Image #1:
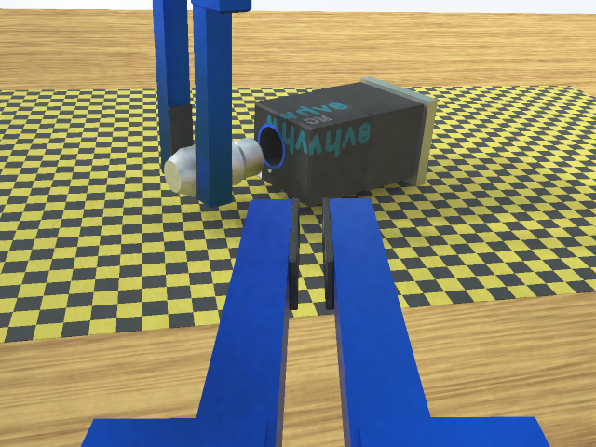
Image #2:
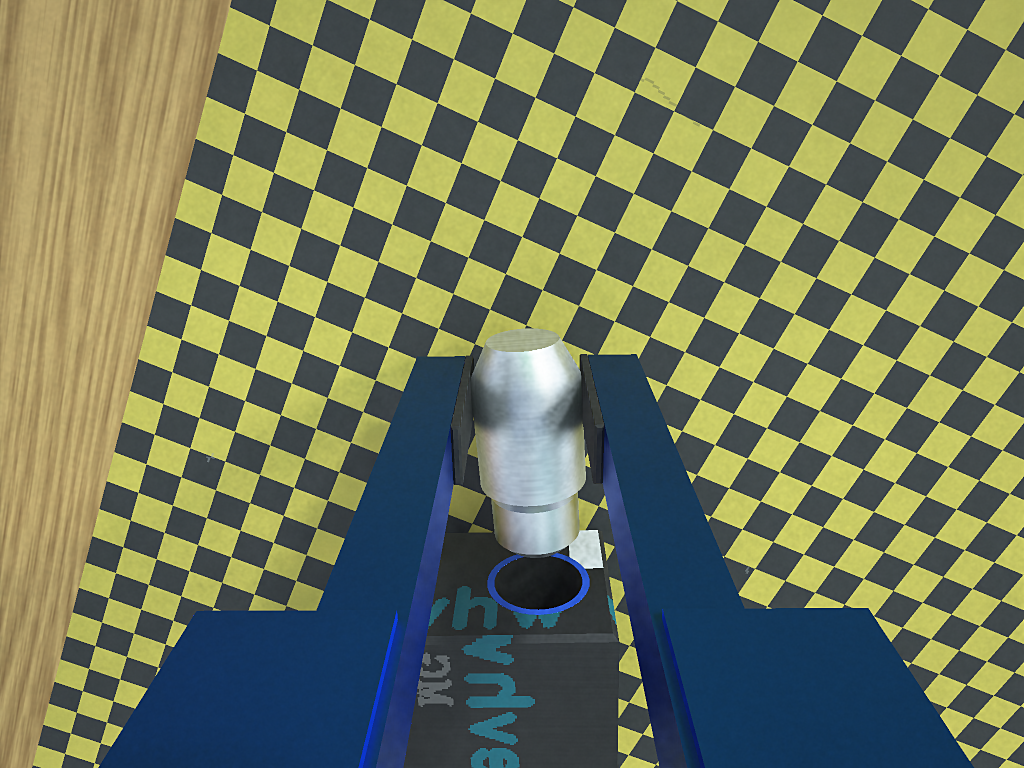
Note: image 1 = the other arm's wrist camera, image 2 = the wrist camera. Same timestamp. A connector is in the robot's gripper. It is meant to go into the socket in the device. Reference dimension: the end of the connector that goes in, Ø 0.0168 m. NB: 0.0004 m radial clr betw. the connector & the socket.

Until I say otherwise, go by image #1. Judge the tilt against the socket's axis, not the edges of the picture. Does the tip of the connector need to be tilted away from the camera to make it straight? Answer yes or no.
no

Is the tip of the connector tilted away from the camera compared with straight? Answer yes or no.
yes

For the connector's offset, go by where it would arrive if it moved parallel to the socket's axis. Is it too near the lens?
No

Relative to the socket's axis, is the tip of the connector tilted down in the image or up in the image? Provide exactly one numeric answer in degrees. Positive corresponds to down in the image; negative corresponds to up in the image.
-1

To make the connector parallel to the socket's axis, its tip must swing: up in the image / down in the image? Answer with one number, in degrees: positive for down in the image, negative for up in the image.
1
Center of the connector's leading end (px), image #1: (256, 155)
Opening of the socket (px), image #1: (271, 146)
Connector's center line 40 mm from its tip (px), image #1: (176, 175)
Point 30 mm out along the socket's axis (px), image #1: (212, 159)
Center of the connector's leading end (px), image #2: (537, 540)
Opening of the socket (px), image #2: (538, 581)
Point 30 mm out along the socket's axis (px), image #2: (533, 445)
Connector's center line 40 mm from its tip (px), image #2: (523, 350)
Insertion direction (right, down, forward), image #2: [0.04, 0.93, 0.37]
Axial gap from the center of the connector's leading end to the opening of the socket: 7.7 mm
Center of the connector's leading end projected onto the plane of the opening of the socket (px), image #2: (538, 572)
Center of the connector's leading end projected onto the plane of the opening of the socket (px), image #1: (270, 152)
